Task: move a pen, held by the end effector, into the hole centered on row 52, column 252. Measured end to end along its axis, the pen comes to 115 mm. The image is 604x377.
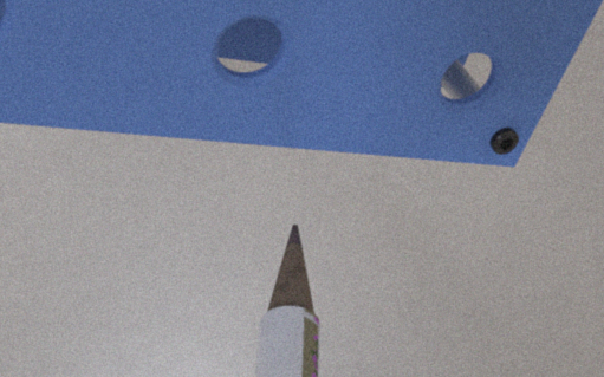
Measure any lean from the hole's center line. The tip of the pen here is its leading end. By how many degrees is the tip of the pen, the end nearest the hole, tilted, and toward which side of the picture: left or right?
19° to the right

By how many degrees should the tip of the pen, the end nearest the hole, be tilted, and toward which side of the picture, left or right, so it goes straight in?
19° to the left

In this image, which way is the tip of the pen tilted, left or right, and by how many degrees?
Right, 19 degrees

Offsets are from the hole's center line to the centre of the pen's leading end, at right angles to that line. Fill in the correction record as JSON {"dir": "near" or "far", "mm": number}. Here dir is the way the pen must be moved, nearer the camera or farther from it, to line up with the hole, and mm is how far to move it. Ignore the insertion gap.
{"dir": "near", "mm": 29.3}

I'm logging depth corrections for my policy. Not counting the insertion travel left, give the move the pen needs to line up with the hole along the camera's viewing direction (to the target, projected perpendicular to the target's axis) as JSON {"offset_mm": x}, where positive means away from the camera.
{"offset_mm": -29.3}
